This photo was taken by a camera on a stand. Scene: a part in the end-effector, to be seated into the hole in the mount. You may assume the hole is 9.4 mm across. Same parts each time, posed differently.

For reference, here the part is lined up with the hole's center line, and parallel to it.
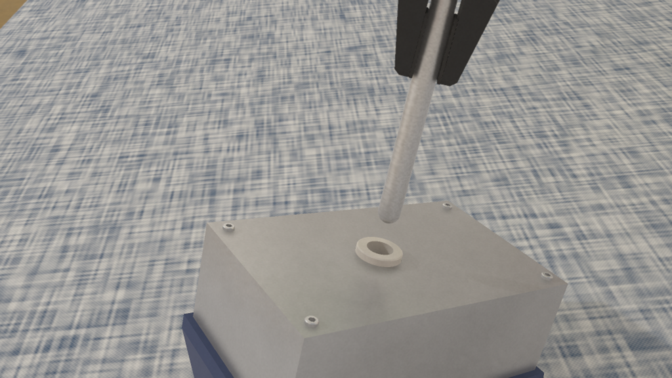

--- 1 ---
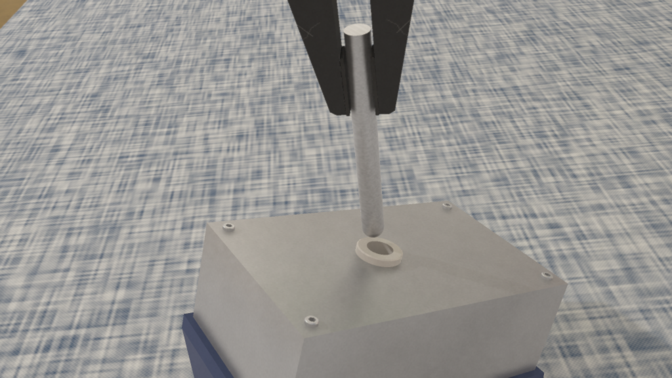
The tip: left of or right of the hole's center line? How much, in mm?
Left, 3.2 mm

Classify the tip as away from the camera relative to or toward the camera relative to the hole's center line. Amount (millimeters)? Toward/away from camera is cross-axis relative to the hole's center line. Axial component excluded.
Away, 3.7 mm

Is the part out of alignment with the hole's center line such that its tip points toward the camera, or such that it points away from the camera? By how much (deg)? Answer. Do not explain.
Away, 17°

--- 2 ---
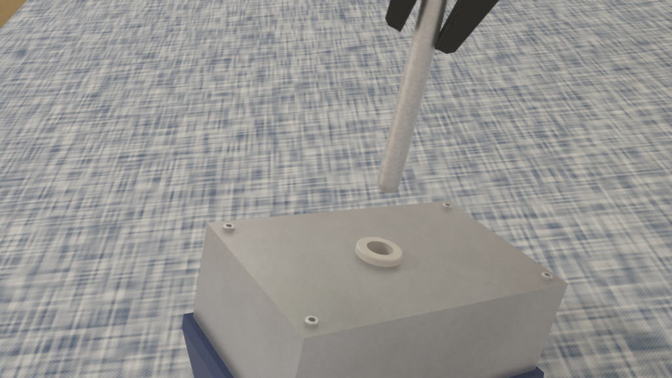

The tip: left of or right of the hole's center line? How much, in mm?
Left, 2.8 mm

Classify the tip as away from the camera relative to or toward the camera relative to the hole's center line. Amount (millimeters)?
Toward, 2.3 mm

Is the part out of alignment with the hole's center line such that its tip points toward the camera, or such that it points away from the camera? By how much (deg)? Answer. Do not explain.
0°

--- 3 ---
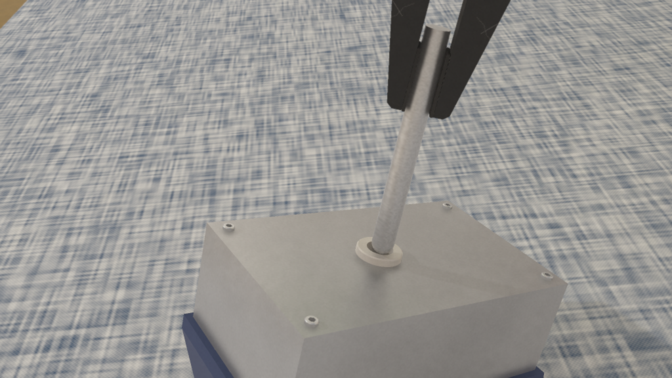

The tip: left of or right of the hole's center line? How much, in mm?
Right, 0.5 mm

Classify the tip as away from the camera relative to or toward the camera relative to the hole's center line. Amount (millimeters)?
Toward, 4.0 mm

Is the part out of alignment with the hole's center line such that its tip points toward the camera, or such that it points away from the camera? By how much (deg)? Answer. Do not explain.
Away, 1°

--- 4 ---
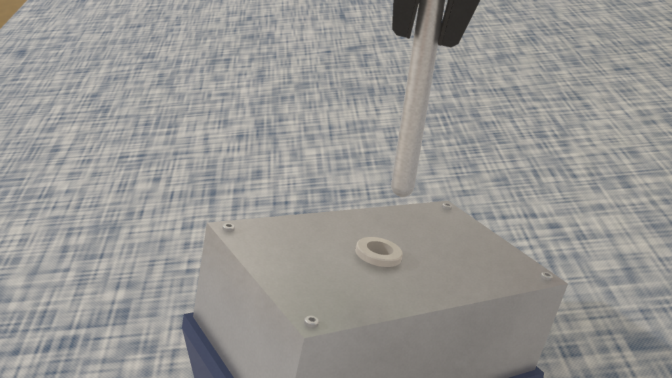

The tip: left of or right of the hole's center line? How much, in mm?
Right, 2.4 mm

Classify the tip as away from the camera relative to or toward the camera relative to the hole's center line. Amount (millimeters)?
Toward, 2.8 mm

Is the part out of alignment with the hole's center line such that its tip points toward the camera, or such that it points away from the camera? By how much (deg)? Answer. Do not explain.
Toward, 5°

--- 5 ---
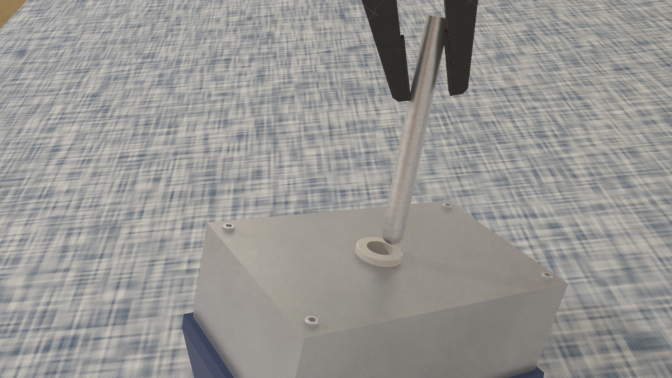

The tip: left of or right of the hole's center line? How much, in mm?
Right, 3.1 mm

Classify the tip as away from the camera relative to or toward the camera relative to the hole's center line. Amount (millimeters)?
Away, 0.9 mm

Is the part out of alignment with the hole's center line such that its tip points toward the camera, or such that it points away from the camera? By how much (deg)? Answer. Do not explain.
Toward, 12°

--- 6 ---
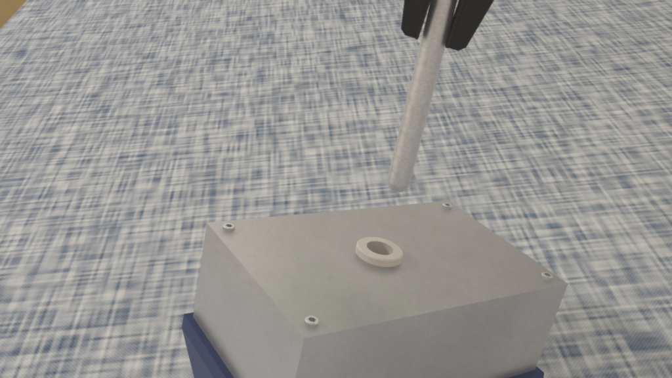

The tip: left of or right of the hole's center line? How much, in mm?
Right, 0.5 mm

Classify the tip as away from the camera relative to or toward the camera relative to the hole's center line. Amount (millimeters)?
Away, 1.5 mm

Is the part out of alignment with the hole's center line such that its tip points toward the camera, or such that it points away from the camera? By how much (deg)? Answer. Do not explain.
Toward, 1°

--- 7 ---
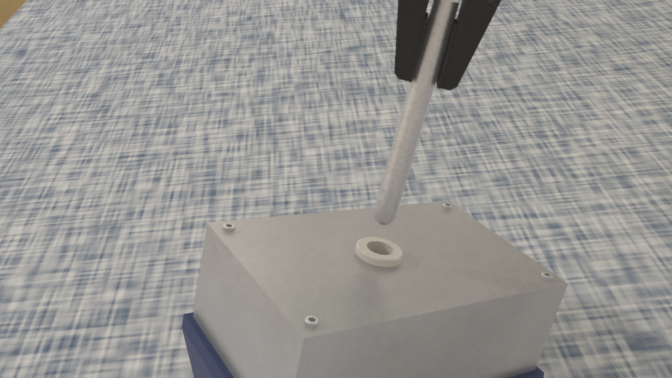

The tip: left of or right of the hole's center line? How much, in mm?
Left, 1.5 mm

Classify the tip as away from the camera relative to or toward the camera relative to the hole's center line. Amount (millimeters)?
Away, 1.6 mm
